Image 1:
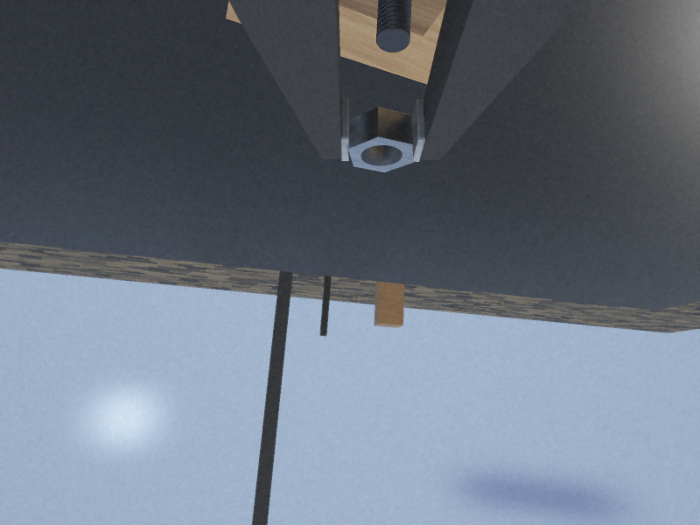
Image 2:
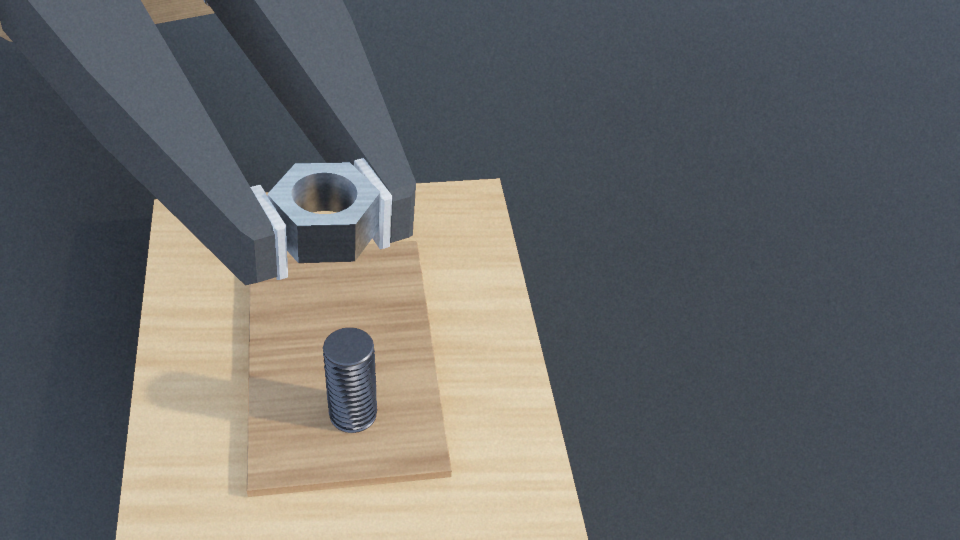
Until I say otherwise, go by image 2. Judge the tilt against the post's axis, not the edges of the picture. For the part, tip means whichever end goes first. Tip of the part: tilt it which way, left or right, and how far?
3.0° to the right

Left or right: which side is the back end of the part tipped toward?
Right

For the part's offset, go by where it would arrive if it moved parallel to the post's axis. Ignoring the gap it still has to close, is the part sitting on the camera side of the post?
No

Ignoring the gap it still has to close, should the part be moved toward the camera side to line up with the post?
Yes

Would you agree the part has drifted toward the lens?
No

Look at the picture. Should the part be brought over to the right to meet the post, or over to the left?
right

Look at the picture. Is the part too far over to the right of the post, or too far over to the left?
left

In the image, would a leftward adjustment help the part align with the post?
No
